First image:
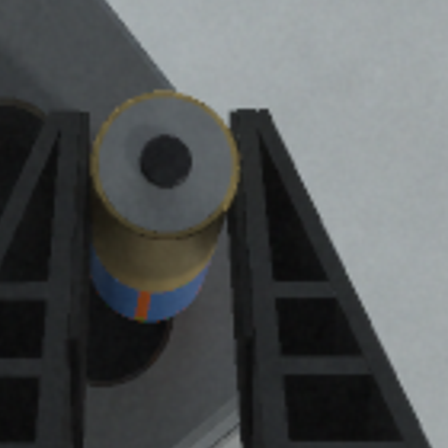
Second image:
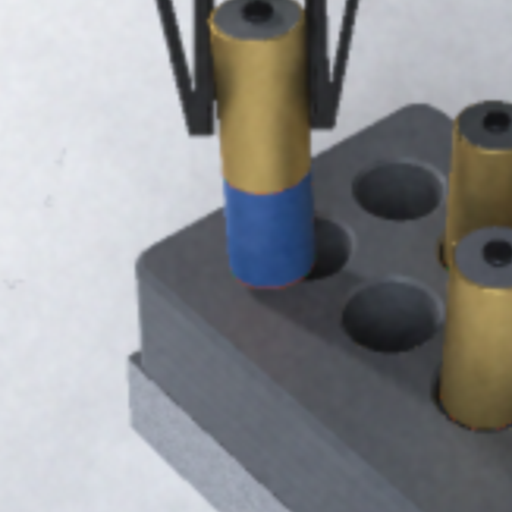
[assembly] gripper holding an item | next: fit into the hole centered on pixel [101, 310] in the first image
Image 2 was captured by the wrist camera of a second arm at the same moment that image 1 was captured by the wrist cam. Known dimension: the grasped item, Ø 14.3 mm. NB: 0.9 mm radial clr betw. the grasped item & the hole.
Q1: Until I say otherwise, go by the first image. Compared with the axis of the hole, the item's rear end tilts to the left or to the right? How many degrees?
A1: Right, 2°
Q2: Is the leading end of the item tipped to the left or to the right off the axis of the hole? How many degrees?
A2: Left, 2°
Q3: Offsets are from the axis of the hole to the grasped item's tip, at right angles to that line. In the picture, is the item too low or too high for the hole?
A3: It's too high in the picture.
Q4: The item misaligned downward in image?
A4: No
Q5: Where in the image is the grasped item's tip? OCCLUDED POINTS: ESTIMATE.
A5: x=147, y=260
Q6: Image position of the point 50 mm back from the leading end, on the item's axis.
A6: x=165, y=163
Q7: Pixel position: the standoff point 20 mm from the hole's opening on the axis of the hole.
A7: x=96, y=279
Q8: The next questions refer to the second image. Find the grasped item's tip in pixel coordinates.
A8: x=272, y=260
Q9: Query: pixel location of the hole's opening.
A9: x=305, y=244
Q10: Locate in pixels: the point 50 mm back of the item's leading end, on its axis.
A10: x=257, y=15
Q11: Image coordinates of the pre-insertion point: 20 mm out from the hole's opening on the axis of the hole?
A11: x=306, y=155
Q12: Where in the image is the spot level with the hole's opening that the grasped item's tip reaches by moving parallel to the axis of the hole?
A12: x=272, y=269
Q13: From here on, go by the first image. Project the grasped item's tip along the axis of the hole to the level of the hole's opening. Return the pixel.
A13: x=148, y=263
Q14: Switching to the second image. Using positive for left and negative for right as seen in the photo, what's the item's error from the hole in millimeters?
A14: +5 mm
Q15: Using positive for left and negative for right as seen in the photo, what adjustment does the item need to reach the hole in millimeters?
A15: -5 mm
